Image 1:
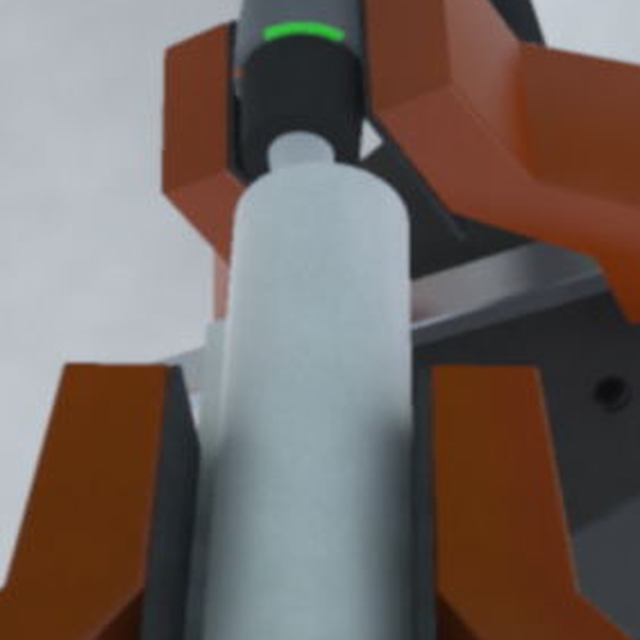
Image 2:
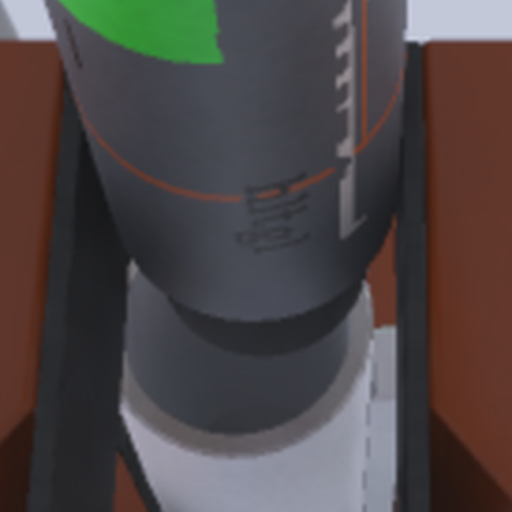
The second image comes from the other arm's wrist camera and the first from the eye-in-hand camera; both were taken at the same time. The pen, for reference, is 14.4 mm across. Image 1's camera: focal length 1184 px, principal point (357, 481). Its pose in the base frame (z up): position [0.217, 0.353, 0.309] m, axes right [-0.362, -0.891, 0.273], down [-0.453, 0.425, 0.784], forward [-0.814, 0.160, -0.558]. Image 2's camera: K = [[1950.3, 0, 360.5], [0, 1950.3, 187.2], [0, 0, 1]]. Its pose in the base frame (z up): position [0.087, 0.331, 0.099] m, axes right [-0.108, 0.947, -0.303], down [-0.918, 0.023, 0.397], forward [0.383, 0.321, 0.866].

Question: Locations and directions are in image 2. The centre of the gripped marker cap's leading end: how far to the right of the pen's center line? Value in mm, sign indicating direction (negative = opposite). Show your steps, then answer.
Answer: Leading end at (236, 322), pen at (269, 296)
Gap along the axis ≈ 2.1 mm
Pushed straight on, it lands at (234, 312)
Its miss has a component of 36.9 px left
Scale that way ≈ 15.36 px/mm
Offset = 36.9 / 15.36 = 2.4 mm
=> -2.4
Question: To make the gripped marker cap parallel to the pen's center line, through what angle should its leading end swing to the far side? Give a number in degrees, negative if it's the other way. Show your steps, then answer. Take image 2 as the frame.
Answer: Leading end at (236, 322)
50 mm back along its center line: (263, 493)
If it were straight, that would be at (269, 501)
The difference has a component of 8.5 px to the far side
At about 10.93 px/mm, that's 8.5 / 10.93 = 0.8 mm
Its tail end leans asin(0.8 / 50) = 1° that way, so its leading end points to the near side
=> 1
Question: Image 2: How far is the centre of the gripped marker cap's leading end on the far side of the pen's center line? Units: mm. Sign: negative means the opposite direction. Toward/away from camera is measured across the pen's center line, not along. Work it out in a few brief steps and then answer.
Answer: Image 2: leading end at (236, 322), pen at (269, 296)
Image 1: leading end at (321, 223), pen at (298, 208)
Let g be the gap along the axis, d the offset away from image 2's camera, and s the offset to the right in image 2
s ≈ -2.4 mm
In image 2 it looks 1.4 mm out along the axis: 0.34 g - 0.94 d - 0.03 s = 1.4
In image 1 it looks 1.4 mm out along the axis: 0.75 g - 0.62 d + 0.25 s = 1.4
Solving: g = 2.1 mm, d = -0.6 mm
=> -0.6
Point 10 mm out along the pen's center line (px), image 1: (295, 283)
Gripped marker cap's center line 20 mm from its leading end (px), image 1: (317, 380)
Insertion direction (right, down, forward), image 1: [0.01, -0.88, 0.48]
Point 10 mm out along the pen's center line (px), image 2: (275, 344)
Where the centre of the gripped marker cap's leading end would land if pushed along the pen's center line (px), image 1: (322, 208)
